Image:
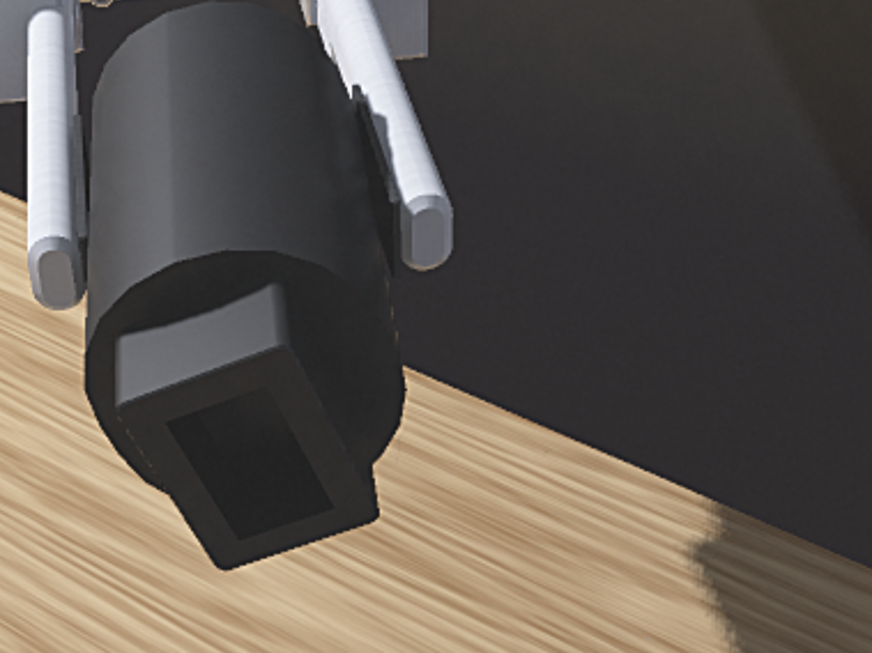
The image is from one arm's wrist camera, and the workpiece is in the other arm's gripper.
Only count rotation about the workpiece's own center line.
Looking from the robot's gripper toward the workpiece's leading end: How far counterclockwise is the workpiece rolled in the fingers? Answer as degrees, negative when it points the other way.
-20
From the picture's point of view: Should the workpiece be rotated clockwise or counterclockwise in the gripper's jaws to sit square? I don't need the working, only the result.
Clockwise
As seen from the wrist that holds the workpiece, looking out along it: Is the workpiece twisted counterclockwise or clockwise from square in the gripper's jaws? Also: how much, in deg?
20 degrees clockwise
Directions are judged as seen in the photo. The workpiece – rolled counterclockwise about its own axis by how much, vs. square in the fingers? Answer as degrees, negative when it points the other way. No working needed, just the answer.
20
